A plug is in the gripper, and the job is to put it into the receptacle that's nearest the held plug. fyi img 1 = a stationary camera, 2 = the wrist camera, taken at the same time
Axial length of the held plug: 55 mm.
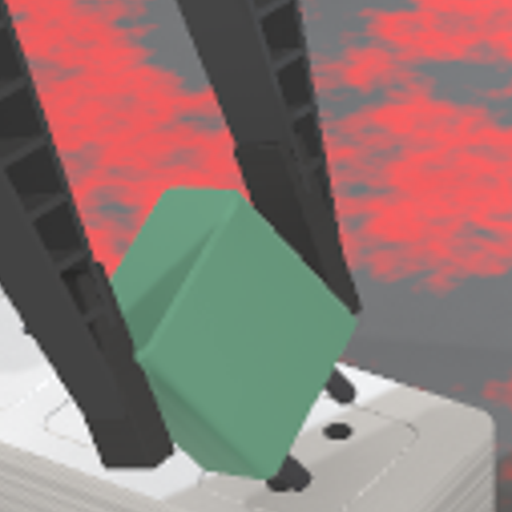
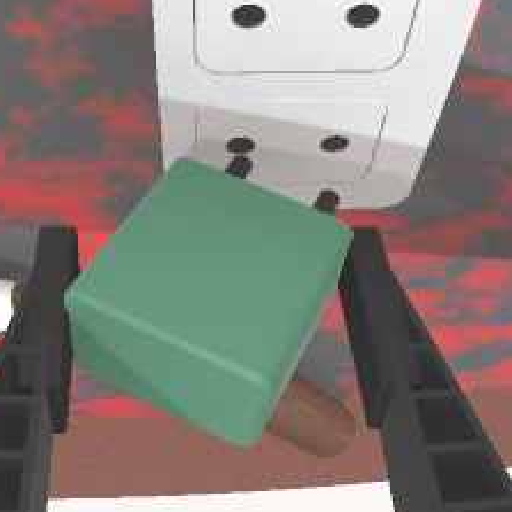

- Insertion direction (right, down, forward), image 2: [0.00, -0.87, 0.49]
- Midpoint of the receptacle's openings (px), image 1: x=310, y=456
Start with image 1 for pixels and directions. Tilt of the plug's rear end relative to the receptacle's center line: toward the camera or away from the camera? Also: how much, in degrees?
Toward, 13.4 deg
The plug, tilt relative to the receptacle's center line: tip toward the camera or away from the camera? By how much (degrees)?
Away, 13.4 deg
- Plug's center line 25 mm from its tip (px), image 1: x=251, y=364
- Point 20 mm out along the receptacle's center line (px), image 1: x=305, y=368
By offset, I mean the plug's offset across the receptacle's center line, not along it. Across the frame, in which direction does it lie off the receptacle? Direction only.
right
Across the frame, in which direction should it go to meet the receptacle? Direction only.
left
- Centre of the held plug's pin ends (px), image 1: x=326, y=439
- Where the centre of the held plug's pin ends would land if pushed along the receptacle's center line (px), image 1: x=327, y=464
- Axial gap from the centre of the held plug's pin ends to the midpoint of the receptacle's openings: 6 mm
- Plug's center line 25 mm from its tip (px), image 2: x=236, y=257
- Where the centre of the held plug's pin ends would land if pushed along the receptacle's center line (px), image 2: x=284, y=156
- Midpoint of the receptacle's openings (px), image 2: x=287, y=144
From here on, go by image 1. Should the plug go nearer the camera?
No
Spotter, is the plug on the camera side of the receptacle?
Yes
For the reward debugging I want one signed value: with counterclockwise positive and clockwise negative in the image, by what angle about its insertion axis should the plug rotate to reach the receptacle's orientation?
2.8°
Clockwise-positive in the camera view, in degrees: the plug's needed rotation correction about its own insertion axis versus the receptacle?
-2.8°
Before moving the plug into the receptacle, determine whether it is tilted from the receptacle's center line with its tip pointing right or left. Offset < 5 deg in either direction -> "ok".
Right
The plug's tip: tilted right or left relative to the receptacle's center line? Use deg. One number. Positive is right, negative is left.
30.5
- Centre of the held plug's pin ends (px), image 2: x=286, y=179
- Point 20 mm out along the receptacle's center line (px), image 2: x=296, y=232
